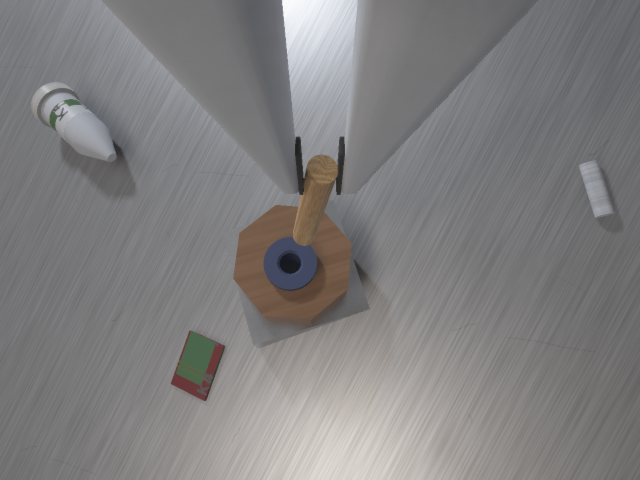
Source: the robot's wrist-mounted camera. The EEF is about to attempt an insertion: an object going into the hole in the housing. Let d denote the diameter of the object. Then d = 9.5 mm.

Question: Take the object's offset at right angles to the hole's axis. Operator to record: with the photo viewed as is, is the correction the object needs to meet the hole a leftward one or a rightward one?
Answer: Leftward
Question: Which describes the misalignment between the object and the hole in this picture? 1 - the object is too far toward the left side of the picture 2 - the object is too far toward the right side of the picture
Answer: 2
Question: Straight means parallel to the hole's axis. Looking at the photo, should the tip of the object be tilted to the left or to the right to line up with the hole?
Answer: To the right.
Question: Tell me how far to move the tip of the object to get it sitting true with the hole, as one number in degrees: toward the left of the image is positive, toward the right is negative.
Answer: -6°
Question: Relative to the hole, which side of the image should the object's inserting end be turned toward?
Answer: Right
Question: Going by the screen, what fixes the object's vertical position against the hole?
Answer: Bring it lower
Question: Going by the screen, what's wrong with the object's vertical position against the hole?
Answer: It's high
